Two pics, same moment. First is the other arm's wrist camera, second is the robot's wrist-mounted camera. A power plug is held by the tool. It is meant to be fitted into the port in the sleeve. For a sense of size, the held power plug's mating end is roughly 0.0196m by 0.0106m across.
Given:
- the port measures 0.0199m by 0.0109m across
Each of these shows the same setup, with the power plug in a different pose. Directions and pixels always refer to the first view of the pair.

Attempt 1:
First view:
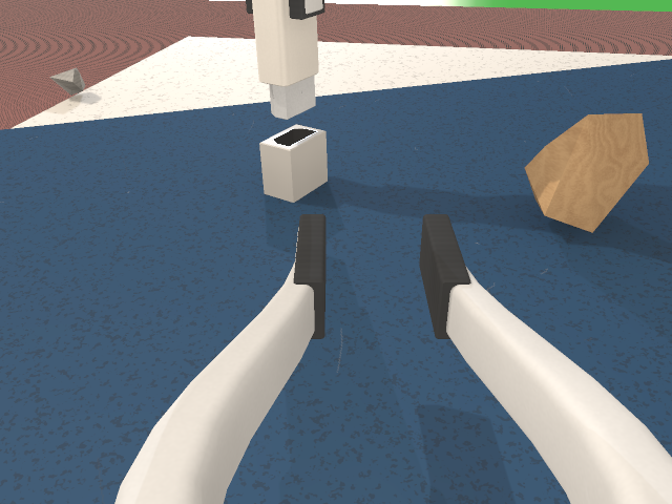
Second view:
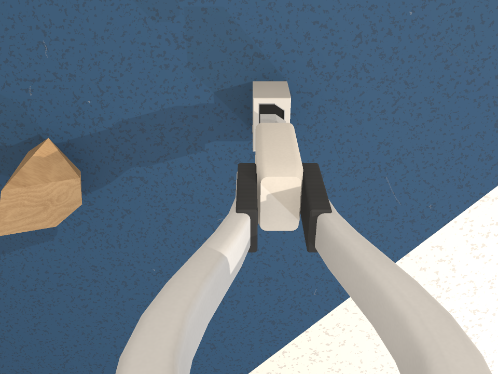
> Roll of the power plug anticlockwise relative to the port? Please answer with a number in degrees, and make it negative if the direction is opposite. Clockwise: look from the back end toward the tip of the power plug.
0
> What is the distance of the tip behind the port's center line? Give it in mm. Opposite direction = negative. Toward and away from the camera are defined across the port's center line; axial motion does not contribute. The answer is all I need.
0.0
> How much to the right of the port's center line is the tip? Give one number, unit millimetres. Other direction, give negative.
0.0
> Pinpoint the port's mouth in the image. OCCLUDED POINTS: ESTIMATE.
(293, 136)
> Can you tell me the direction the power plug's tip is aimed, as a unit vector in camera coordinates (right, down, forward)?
[0.03, 0.85, 0.52]

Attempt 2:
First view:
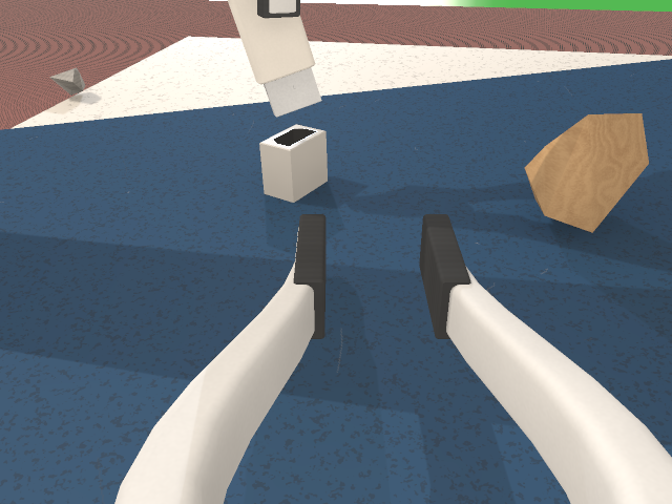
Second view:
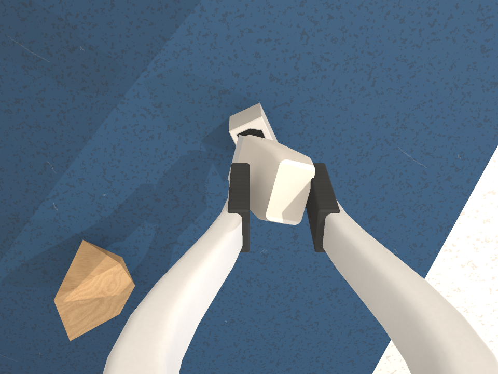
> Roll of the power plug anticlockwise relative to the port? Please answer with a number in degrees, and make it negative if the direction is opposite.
-42
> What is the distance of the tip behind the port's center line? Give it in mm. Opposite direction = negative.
-5.2
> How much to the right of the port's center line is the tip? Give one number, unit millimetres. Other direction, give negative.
+2.4
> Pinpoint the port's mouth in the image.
(293, 136)
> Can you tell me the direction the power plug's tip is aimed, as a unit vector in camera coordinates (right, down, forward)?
[0.30, 0.88, 0.37]
